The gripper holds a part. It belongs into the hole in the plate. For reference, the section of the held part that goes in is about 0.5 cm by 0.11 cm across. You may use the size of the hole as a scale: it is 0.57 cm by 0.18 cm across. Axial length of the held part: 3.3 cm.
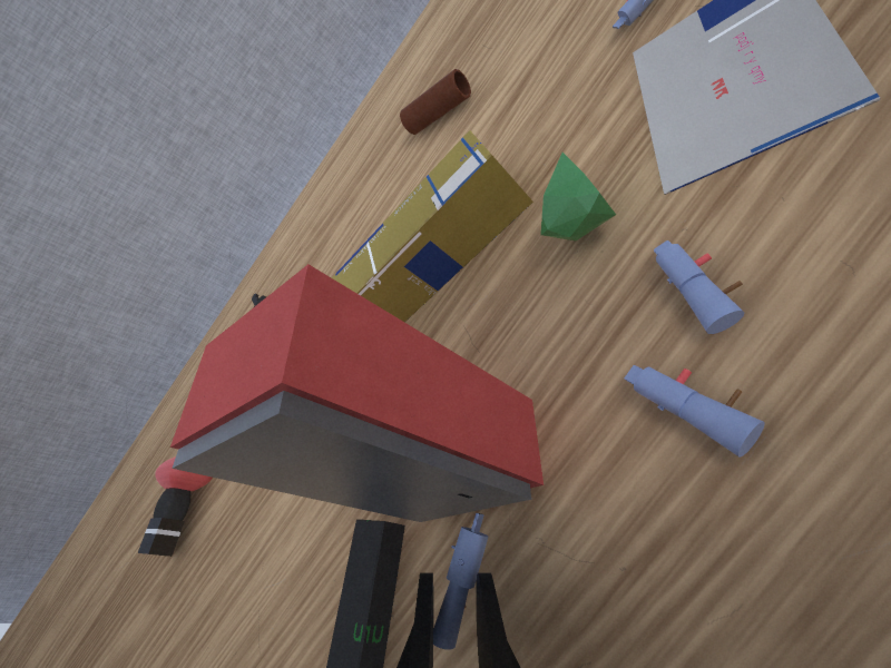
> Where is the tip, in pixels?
(480, 513)
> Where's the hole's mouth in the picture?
(465, 495)
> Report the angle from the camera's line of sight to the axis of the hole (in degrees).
76 degrees
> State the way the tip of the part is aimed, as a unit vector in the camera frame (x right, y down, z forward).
[0.32, -0.91, 0.27]
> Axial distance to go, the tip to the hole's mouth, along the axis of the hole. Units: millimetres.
3.7 mm
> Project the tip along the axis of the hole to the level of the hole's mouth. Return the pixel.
(479, 500)
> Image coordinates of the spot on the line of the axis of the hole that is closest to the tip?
(465, 509)
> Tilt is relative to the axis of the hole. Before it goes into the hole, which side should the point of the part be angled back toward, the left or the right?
It should be angled back toward the left.
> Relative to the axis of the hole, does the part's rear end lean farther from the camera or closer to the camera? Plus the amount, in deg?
farther, 17 degrees
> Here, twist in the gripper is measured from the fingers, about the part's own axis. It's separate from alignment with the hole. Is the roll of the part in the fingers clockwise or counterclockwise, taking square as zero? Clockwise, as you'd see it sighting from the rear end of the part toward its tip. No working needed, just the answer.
counterclockwise
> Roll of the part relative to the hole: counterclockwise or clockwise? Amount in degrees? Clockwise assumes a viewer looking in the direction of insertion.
Unclear from this view: probably between 42 degrees clockwise and 11 degrees clockwise. A closer look or another angle would help.
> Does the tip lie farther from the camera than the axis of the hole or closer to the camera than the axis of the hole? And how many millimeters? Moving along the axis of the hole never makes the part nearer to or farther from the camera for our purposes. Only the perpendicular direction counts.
farther, 5.5 mm
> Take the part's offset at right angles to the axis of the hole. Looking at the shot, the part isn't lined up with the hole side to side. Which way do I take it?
Left
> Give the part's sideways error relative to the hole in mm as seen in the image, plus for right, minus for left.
+4.0 mm
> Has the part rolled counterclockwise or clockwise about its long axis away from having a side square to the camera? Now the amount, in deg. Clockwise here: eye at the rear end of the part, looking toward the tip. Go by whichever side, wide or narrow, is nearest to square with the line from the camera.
Unclear from this view: probably between 11 degrees counterclockwise and 41 degrees counterclockwise. A closer look or another angle would help.
